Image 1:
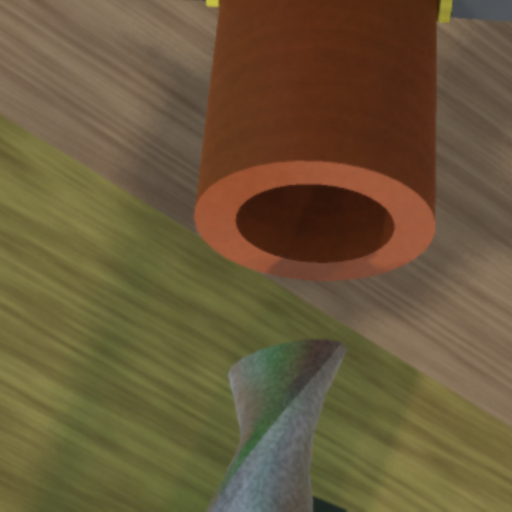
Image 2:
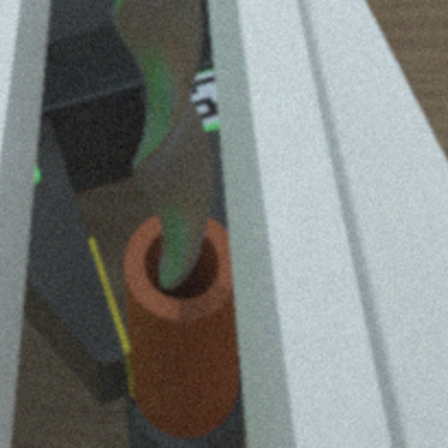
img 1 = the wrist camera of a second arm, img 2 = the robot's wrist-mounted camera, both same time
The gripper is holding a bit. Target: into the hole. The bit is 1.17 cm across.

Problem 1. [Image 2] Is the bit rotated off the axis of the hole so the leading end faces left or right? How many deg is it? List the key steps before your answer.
Leading end at (181, 253)
30 mm back along its center line: (167, 115)
If it were straight, that would be at (177, 115)
The difference has a component of 9.7 px left
At about 7.18 px/mm, that's 9.7 / 7.18 = 1.4 mm
Its rear end leans asin(1.4 / 30) = 3° that way, so its leading end points right
Answer: Right, 3 degrees
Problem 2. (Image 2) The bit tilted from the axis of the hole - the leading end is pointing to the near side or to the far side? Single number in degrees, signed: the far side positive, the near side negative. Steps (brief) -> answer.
Leading end at (181, 253)
30 mm back along its center line: (167, 115)
If it were straight, that would be at (177, 115)
The difference has a component of 0.5 px to the far side
At about 6.04 px/mm, that's 0.5 / 6.04 = 0.1 mm
Its rear end leans asin(0.1 / 30) = 0° that way
Answer: 0
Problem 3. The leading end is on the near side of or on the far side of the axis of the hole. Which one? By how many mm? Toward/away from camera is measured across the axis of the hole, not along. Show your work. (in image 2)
Image 2: leading end at (181, 253), hole at (181, 262)
Image 1: leading end at (286, 362), hole at (315, 225)
Let g be the gap along the axis, d the offset away from image 2's camera, and s the offset to the right in image 2
s ≈ 0.0 mm
In image 2 it looks 1.2 mm out along the axis: 0.55 g + 0.84 d = 1.2
In image 1 it looks 10.4 mm out along the axis: 0.87 g - 0.47 d + 0.16 s = 10.4
Solving: g = 9.4 mm, d = -4.7 mm
Answer: Near side, 4.7 mm
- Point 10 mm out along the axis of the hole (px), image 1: (307, 346)
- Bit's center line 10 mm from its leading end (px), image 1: (270, 492)
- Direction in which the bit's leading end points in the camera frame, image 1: [0.05, -0.82, 0.57]
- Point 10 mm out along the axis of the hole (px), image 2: (180, 221)
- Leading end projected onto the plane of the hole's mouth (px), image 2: (182, 291)
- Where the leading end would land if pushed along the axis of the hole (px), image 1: (294, 252)
